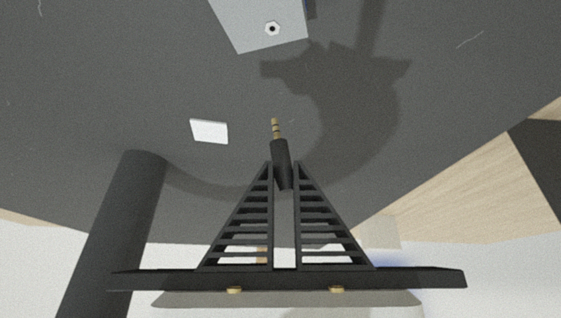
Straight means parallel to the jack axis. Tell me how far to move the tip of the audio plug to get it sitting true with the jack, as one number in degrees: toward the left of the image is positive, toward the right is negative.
-8°
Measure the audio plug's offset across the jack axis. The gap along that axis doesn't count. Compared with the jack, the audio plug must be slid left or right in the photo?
Left
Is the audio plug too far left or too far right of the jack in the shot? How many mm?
Right, 1 mm
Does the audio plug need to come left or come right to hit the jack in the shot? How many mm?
Left, 1 mm
